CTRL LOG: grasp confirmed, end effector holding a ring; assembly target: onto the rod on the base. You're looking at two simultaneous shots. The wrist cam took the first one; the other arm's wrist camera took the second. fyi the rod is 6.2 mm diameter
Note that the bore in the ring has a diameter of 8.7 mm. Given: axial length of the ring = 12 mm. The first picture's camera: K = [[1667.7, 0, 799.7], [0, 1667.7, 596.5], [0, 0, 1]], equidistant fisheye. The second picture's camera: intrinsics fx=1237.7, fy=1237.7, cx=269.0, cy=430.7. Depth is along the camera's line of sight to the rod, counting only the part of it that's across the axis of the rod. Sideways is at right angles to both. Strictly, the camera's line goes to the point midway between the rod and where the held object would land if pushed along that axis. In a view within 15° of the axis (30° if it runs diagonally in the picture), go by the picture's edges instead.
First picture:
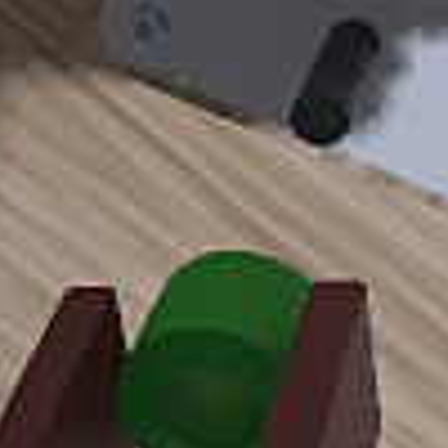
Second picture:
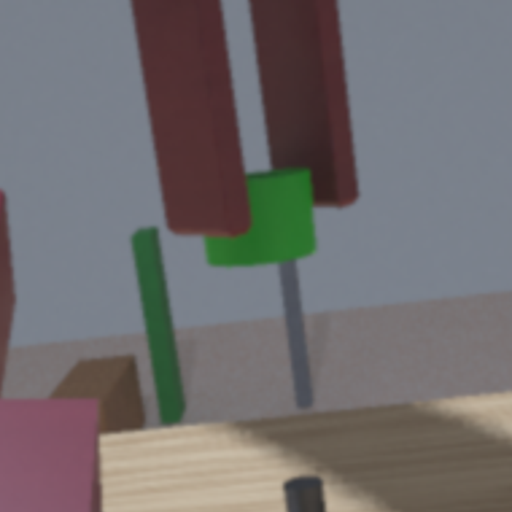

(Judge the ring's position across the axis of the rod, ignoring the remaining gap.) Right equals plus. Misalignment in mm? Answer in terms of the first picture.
1.1 mm
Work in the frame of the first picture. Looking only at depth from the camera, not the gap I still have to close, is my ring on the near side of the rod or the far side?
It's on the far side.
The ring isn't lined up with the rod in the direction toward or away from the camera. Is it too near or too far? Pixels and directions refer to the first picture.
Too far
